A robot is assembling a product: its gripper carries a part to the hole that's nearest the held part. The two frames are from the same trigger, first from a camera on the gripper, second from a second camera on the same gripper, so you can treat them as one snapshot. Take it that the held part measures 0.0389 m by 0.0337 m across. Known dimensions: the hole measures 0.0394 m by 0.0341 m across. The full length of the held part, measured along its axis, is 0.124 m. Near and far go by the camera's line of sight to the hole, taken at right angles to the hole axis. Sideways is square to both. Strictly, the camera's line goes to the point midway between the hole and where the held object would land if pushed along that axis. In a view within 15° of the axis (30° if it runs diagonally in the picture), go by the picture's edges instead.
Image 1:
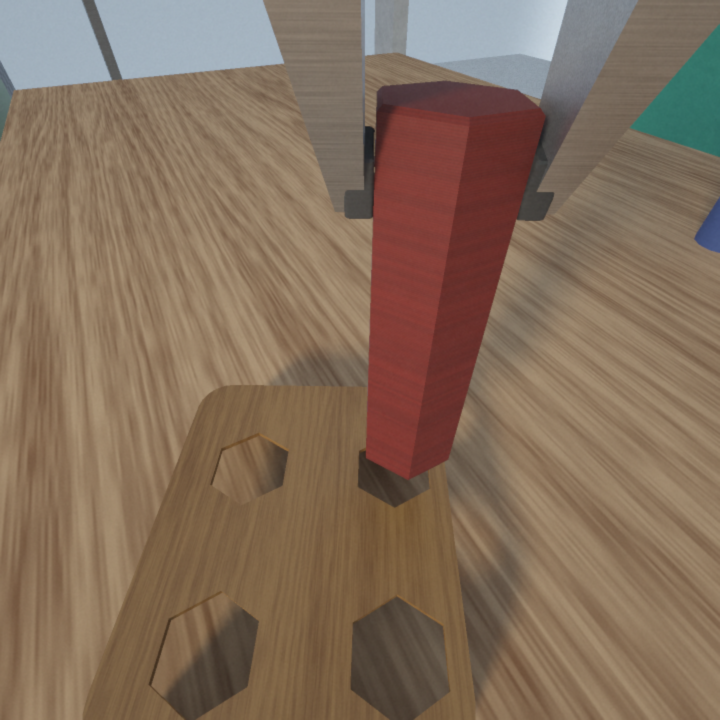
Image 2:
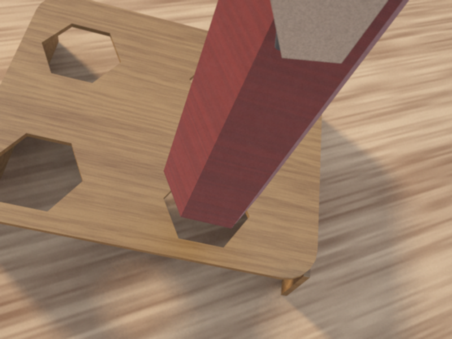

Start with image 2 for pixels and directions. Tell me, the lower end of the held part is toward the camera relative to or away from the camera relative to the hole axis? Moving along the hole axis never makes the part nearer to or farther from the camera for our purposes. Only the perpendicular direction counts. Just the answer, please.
Toward

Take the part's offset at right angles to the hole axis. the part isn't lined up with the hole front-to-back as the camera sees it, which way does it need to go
back, away from the camera

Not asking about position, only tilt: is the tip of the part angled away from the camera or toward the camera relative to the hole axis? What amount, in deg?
Away, 0.4°
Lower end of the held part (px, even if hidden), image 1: x=405, y=441
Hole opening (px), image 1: x=393, y=468
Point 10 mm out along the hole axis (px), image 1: x=394, y=457
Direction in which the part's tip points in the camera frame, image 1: [-0.02, 0.72, 0.70]
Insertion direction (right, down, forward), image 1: [0.00, 0.69, 0.73]
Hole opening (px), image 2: x=207, y=207
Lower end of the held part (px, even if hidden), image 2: x=212, y=184
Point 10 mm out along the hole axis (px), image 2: x=211, y=197
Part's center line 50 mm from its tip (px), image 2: x=250, y=113
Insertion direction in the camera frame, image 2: [-0.22, 0.48, 0.85]
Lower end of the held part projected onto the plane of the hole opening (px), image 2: x=199, y=213
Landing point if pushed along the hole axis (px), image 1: x=401, y=474
